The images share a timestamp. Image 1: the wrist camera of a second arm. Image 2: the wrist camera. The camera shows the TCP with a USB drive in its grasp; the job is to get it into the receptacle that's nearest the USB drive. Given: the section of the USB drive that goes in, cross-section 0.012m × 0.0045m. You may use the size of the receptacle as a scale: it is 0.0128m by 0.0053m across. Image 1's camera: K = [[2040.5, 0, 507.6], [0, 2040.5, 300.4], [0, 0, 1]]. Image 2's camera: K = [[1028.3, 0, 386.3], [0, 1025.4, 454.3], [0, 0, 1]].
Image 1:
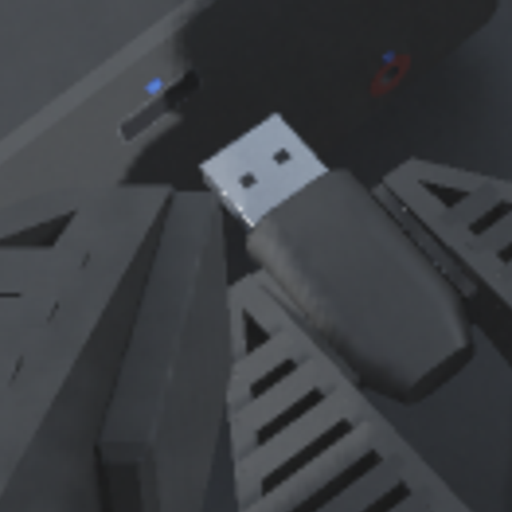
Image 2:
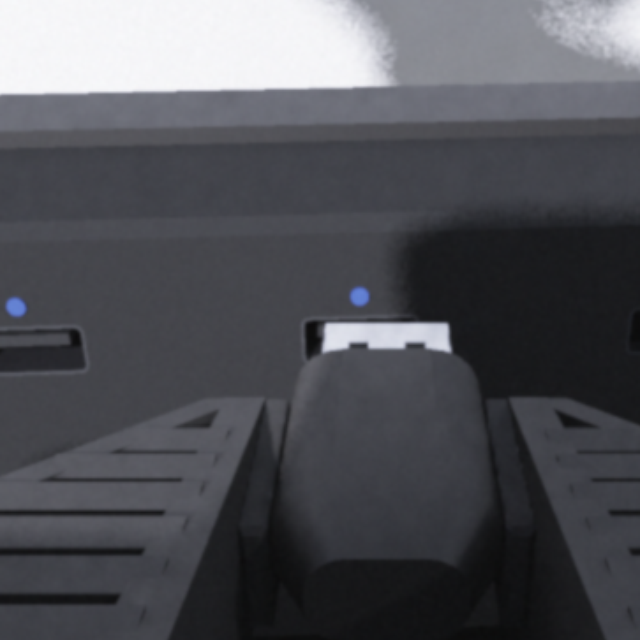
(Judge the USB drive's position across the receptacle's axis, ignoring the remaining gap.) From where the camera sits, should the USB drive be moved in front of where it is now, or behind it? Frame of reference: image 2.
behind
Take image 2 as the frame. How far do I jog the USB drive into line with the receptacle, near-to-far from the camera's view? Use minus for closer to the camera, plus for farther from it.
+6 mm
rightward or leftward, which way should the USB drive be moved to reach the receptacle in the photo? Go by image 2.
leftward
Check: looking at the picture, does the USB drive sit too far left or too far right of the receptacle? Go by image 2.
Too far right
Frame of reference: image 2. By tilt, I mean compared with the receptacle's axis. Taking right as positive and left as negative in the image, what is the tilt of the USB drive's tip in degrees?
4°
